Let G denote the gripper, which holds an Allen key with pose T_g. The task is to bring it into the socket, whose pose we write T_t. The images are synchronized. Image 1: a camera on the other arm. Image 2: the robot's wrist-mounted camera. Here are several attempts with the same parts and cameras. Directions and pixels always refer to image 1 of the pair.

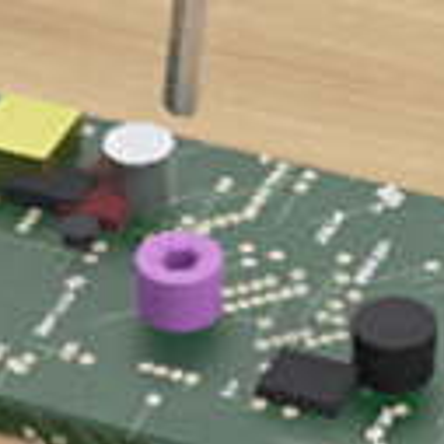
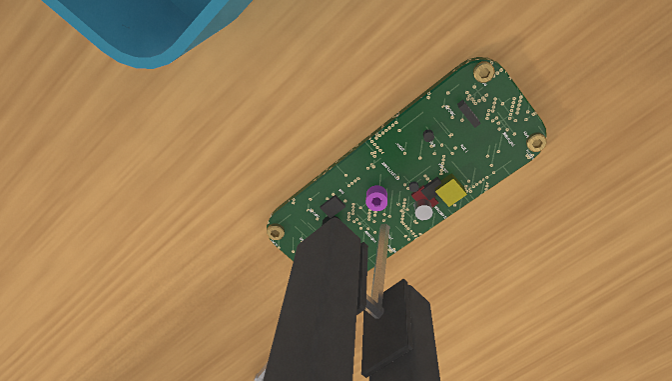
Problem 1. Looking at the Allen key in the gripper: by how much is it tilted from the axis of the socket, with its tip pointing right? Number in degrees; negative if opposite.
-6
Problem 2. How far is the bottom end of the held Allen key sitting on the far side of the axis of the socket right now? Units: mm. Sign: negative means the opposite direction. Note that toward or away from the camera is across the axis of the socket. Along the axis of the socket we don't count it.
3
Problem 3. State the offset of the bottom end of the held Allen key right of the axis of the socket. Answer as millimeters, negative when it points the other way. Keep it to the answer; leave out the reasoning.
0
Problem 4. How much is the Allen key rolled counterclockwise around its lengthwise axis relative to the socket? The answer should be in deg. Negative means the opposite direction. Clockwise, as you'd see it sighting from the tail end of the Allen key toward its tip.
1
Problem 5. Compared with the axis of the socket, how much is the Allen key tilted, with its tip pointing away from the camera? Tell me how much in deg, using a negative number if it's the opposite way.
2
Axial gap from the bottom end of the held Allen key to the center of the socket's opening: 13 mm

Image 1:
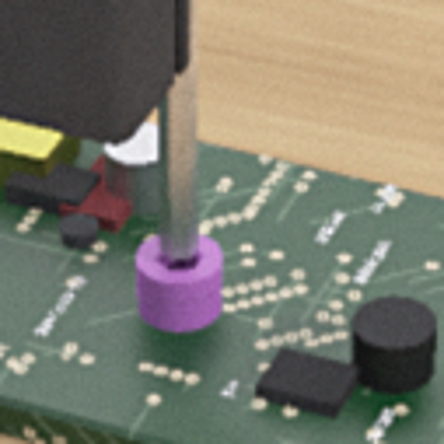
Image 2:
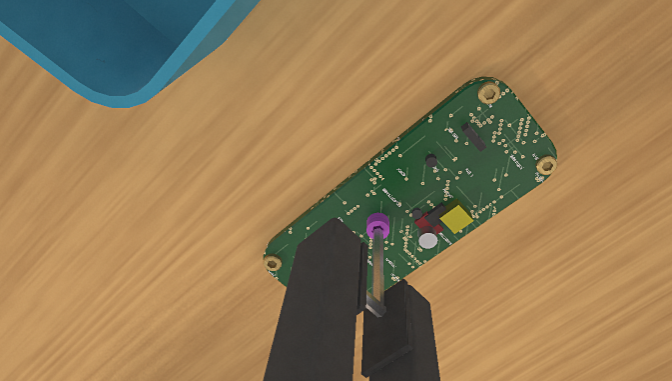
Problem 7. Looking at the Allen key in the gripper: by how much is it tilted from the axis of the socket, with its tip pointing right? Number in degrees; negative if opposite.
0
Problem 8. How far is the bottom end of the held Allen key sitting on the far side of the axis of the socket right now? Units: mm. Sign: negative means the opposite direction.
0
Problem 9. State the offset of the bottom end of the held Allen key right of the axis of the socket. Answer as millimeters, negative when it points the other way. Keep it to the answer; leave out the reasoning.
0
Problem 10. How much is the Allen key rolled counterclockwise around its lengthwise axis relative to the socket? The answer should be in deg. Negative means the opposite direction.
0
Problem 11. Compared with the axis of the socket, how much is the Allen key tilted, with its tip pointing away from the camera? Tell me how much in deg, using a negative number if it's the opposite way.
0
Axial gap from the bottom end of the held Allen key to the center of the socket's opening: 1 mm

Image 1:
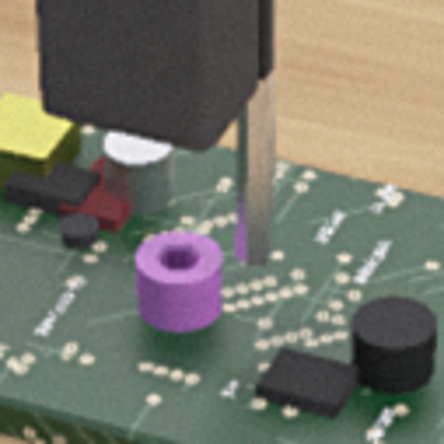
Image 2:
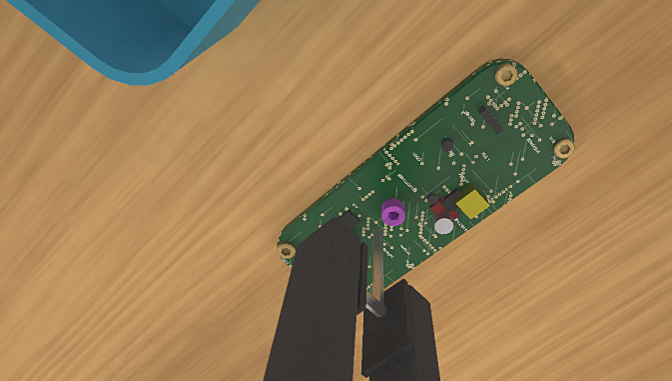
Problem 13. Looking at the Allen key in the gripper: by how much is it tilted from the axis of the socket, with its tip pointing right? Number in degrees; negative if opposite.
0
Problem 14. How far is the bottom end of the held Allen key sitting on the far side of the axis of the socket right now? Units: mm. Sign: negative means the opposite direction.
-2
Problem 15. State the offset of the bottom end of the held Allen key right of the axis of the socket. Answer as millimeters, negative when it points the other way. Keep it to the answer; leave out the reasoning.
6
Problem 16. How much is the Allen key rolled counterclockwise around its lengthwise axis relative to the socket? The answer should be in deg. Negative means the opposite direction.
0
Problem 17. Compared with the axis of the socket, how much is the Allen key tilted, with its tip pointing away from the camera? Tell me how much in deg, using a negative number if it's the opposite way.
0
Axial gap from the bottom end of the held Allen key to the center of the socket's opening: 2 mm

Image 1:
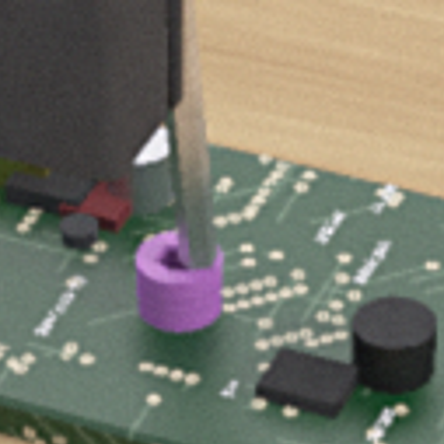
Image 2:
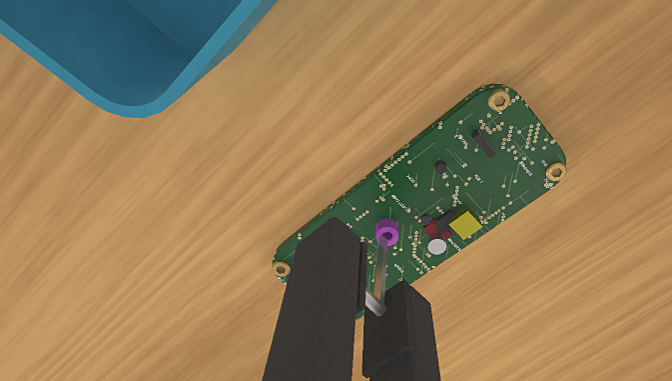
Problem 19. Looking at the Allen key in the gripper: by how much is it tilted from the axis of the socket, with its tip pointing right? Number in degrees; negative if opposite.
4
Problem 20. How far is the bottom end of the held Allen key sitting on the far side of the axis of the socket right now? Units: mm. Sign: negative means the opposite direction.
-1
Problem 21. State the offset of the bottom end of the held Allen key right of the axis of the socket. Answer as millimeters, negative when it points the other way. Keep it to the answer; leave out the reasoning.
2
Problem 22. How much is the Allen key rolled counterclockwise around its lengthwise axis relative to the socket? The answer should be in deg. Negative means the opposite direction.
0
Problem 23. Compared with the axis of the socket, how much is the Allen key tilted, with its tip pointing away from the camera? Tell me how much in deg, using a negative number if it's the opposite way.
5
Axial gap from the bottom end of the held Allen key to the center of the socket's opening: 0 mm

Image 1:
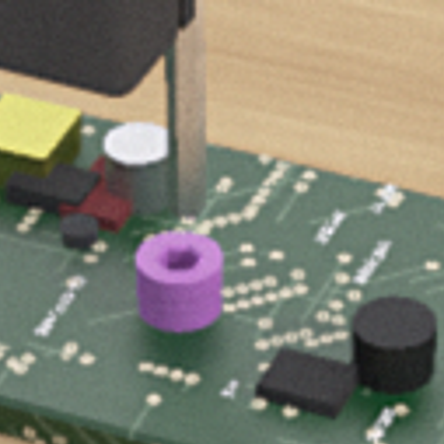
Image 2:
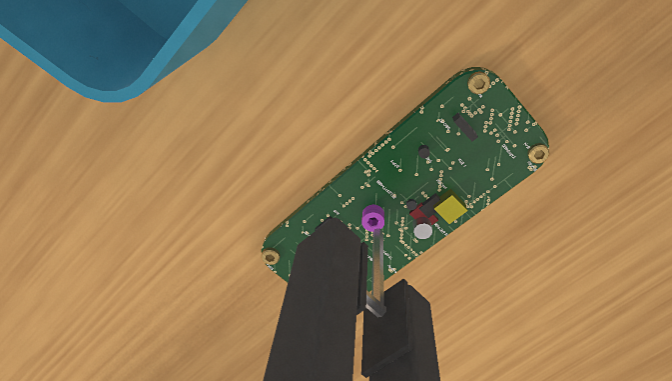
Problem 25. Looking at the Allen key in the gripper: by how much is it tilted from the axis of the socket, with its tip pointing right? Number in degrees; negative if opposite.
0
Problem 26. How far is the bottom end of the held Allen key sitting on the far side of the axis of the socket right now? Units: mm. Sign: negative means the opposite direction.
2
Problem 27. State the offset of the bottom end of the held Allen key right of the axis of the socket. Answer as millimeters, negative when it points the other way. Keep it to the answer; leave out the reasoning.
1
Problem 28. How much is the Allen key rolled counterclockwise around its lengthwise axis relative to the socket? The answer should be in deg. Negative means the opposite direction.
-1
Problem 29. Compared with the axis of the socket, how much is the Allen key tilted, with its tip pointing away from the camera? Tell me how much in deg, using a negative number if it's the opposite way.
0
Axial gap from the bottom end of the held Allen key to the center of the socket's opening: 4 mm

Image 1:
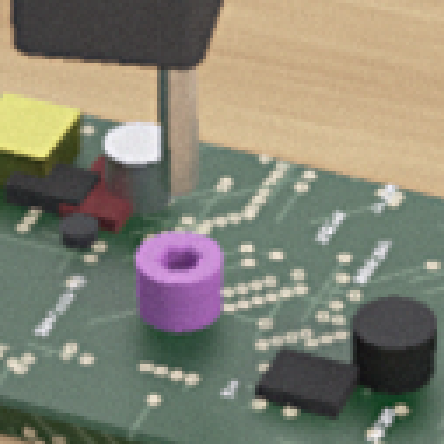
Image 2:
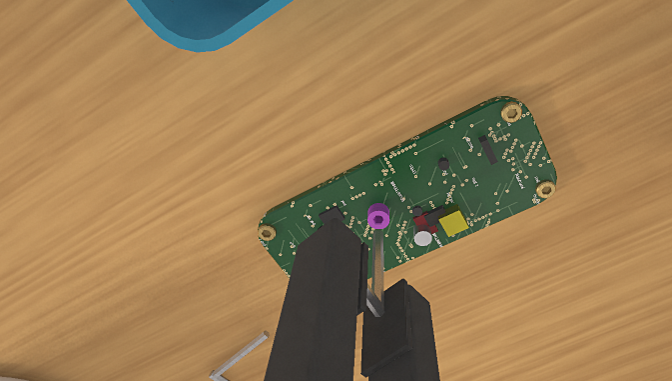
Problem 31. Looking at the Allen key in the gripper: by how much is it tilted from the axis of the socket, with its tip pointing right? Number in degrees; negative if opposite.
0
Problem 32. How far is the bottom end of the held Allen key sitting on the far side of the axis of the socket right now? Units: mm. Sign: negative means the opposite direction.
0
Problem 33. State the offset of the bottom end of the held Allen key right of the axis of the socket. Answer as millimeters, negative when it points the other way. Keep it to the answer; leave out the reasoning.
0
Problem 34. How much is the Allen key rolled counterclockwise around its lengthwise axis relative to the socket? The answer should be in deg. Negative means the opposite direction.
0
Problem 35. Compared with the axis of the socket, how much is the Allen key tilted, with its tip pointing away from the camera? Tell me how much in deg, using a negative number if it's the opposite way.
0
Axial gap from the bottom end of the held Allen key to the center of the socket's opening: 7 mm
